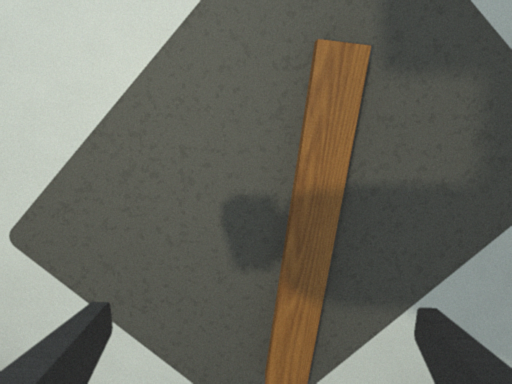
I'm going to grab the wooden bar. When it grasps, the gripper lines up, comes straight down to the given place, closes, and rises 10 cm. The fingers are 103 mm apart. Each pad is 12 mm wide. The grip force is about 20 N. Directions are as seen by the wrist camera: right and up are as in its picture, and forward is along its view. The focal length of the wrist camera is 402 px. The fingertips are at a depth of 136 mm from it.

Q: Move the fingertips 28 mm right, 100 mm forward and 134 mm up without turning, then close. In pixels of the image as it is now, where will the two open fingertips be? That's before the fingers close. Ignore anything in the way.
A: (219, 36) and (395, 37)

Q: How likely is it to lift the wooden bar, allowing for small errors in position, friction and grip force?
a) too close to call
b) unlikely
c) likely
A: a
